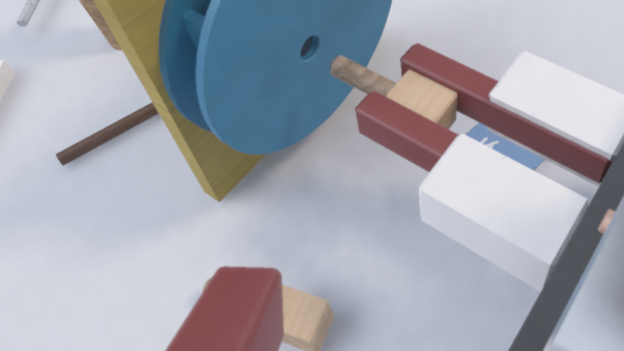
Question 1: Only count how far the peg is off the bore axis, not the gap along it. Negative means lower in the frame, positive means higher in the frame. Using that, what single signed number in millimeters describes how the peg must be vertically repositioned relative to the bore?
+0.9 mm
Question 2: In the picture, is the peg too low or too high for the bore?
It's too low in the picture.
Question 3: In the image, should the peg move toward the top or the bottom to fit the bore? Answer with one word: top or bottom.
top
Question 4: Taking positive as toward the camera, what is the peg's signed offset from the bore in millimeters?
+1.4 mm
